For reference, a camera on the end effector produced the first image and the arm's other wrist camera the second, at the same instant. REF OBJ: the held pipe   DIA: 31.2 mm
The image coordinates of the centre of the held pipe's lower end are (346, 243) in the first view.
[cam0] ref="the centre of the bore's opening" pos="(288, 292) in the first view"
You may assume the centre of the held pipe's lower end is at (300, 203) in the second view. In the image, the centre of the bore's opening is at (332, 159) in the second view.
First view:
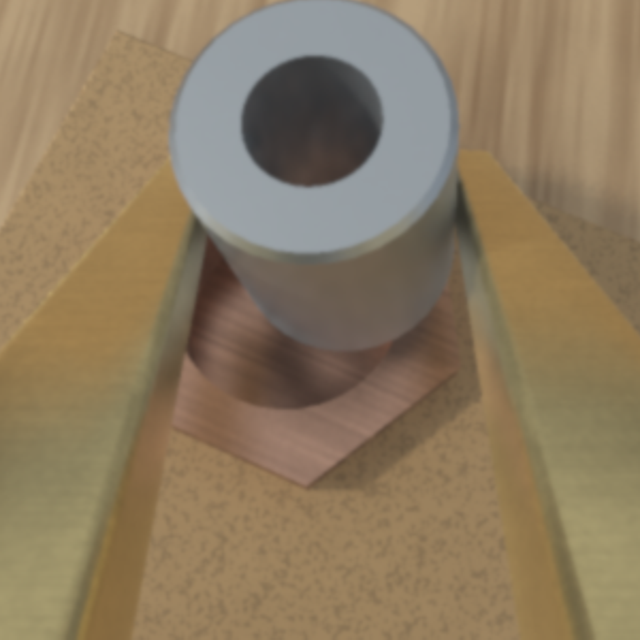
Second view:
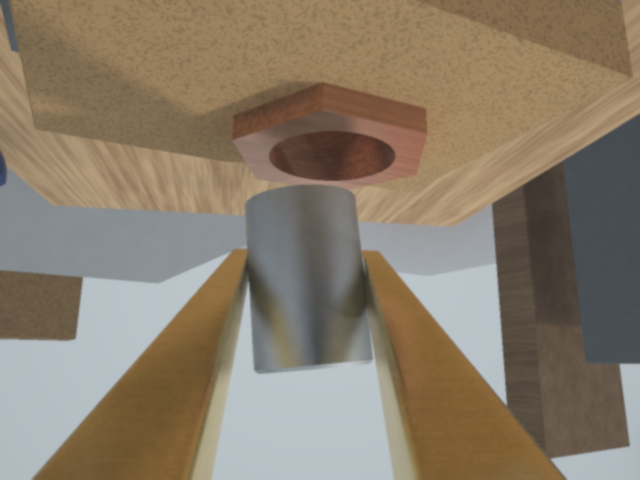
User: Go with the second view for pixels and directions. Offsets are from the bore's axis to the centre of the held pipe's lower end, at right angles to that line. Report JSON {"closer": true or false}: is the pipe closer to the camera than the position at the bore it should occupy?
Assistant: {"closer": false}

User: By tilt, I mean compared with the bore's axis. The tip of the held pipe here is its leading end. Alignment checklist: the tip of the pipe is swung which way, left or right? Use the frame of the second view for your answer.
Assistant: left

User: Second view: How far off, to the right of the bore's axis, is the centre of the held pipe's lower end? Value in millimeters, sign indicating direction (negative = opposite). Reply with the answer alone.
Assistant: -9

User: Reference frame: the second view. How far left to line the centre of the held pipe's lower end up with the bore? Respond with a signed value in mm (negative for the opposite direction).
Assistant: -9
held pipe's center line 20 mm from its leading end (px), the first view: (333, 197)
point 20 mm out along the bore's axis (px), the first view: (283, 254)
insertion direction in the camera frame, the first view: [-0.03, 0.39, 0.92]
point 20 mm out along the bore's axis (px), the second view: (331, 228)
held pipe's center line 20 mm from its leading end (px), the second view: (306, 273)
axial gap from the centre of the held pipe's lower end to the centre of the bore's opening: 12 mm
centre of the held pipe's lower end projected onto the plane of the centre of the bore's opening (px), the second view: (301, 164)
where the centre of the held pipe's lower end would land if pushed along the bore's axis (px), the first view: (344, 265)

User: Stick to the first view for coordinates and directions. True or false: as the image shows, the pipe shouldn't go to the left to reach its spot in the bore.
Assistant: False

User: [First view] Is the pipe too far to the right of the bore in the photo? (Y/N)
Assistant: Y
